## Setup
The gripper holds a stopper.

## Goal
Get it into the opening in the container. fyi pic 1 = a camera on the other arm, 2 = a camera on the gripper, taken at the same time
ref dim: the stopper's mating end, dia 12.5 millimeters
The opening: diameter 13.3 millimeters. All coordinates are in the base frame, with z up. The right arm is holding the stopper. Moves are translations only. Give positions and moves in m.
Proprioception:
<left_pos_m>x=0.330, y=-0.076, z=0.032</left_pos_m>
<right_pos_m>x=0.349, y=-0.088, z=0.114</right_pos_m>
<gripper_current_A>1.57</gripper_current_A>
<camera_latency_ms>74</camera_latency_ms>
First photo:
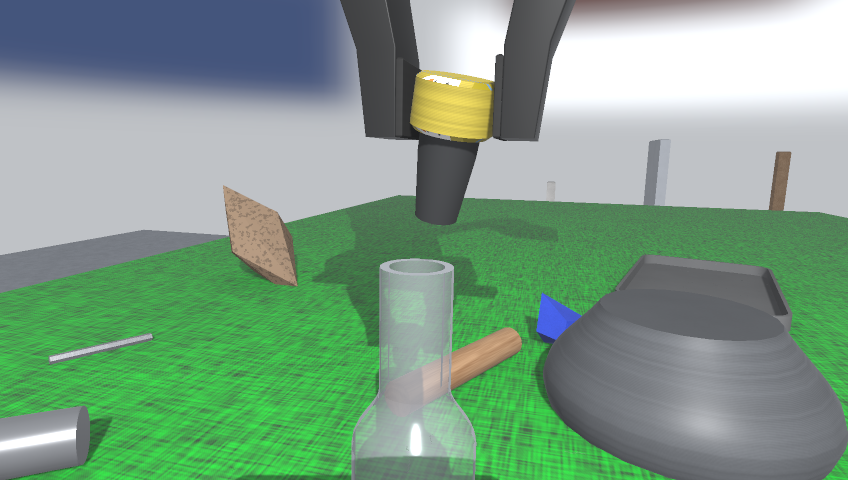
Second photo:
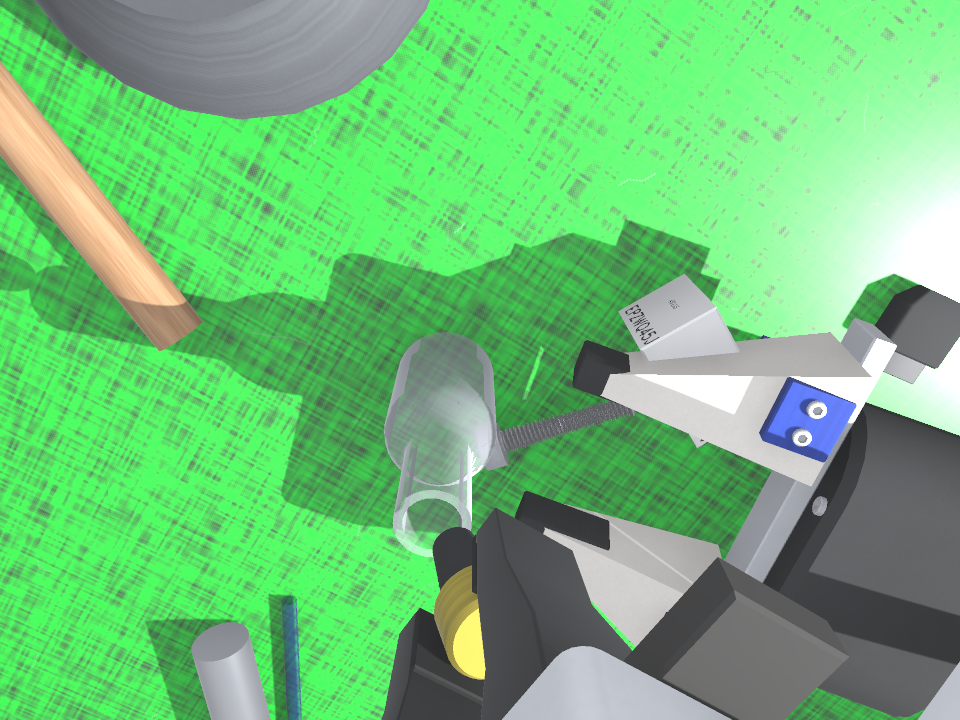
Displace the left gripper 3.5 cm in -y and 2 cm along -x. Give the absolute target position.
x=0.310, y=-0.111, z=0.032
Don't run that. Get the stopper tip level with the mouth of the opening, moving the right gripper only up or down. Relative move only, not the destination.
x=0.000, y=0.000, z=-0.012
